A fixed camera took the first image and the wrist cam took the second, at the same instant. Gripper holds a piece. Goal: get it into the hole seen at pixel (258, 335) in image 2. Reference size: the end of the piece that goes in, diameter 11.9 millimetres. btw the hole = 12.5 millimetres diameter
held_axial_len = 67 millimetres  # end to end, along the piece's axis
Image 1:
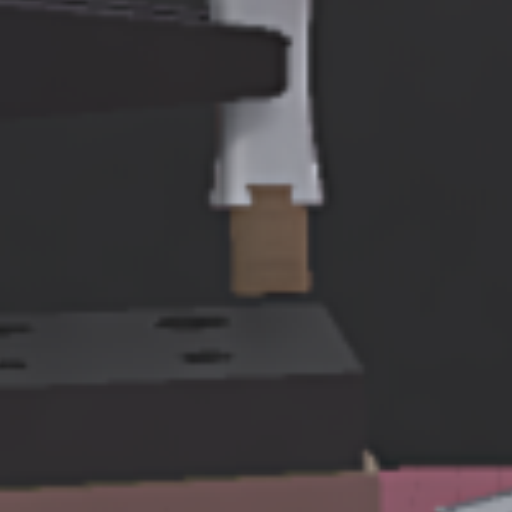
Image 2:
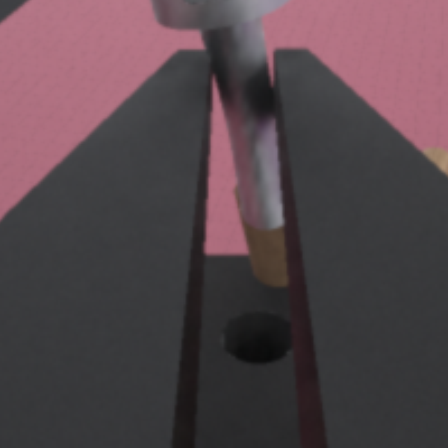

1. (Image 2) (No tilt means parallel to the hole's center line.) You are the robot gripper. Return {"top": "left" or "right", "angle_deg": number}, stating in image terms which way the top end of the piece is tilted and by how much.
{"top": "left", "angle_deg": 11}
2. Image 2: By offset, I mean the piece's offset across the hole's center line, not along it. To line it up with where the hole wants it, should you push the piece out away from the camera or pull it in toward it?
Pull in
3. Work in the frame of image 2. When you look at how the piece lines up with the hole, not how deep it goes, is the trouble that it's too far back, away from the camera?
Yes
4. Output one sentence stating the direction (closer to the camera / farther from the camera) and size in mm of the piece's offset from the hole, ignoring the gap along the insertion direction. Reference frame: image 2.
The piece is 12 mm farther from the camera.
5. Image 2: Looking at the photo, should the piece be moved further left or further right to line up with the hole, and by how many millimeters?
Further left, 5 mm
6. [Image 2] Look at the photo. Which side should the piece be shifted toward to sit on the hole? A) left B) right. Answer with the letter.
A
